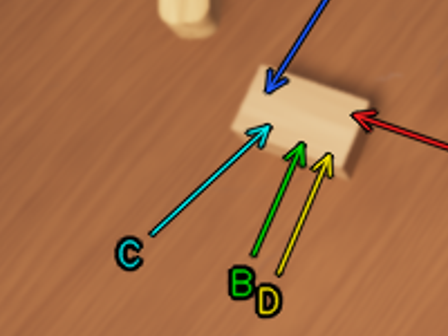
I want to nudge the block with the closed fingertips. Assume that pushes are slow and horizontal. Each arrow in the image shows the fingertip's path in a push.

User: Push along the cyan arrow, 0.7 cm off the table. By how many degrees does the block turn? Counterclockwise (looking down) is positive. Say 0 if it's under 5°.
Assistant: -35
